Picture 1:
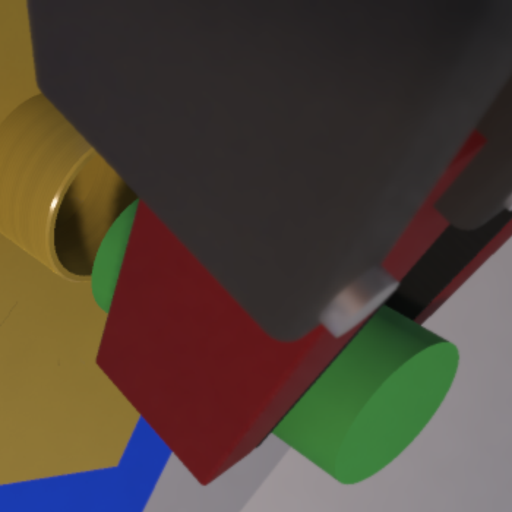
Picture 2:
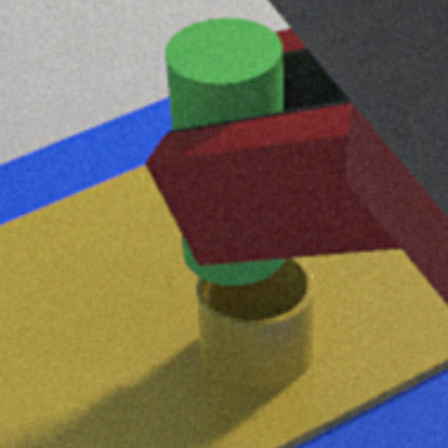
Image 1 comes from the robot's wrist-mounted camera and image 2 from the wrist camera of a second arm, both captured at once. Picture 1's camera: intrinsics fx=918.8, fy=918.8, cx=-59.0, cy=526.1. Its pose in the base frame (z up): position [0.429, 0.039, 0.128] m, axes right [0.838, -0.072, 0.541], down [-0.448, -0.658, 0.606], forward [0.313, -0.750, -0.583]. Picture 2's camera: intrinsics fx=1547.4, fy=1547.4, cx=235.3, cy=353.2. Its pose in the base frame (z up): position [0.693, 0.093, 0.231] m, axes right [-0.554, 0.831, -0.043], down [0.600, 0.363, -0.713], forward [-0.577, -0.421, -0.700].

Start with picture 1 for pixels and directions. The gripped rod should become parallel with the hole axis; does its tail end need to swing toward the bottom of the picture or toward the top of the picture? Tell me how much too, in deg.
0 degrees
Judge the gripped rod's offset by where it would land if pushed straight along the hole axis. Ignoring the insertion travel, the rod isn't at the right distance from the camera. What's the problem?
It's too far from the camera.
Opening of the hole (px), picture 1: (108, 211)
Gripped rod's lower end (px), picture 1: (144, 253)
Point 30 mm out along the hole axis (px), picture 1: (259, 306)
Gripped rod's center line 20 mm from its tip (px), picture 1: (244, 318)
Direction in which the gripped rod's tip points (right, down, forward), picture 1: [-0.54, -0.61, 0.58]
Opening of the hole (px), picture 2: (254, 284)
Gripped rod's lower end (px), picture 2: (234, 250)
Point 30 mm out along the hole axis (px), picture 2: (249, 158)
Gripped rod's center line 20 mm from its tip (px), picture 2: (230, 165)
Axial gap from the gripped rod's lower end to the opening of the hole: 0.0075 m
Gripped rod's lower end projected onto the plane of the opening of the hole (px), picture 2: (236, 280)
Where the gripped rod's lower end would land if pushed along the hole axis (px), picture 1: (111, 232)
